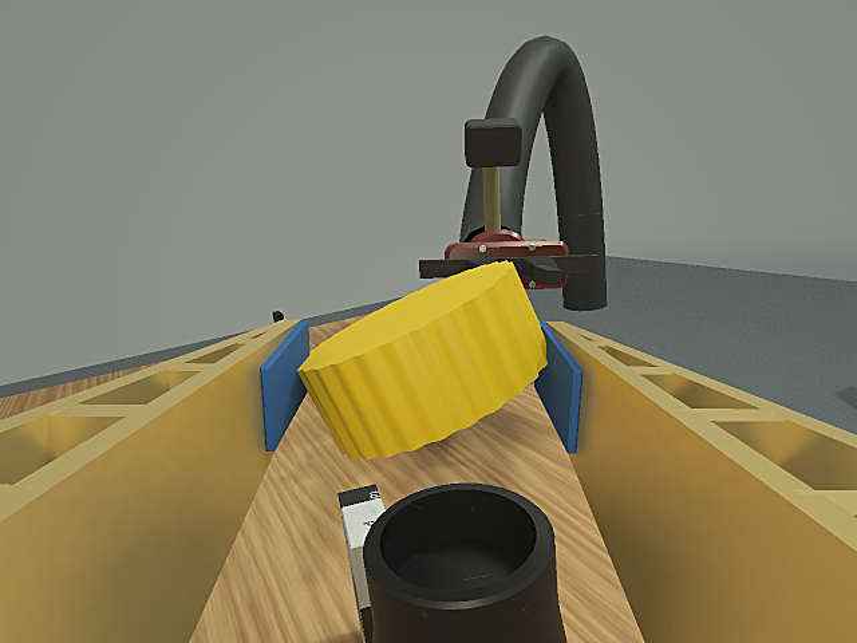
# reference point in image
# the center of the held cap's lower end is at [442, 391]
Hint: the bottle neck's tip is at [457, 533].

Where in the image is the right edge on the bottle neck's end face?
[548, 523]
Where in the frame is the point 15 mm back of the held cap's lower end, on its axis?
[413, 332]
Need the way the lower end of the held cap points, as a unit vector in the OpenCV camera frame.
[0.43, 0.89, 0.18]
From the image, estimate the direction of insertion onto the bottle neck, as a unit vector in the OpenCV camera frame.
[0.11, 0.96, 0.26]
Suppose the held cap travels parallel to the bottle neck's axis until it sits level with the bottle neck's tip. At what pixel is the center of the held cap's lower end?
[456, 521]
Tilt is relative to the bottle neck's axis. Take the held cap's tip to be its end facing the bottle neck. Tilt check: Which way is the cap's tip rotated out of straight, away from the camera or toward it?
The tip is rotated 4° toward the camera.
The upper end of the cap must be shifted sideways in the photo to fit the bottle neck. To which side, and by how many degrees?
Right, 19°
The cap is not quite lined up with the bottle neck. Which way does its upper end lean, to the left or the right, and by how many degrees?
To the left, 19°
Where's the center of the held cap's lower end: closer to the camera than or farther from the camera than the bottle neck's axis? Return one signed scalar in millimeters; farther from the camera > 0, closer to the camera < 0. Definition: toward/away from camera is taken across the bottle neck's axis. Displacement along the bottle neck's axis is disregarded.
4.4
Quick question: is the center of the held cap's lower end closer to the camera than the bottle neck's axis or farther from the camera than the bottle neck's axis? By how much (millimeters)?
Farther, 4.4 mm
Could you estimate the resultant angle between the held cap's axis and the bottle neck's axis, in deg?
20°
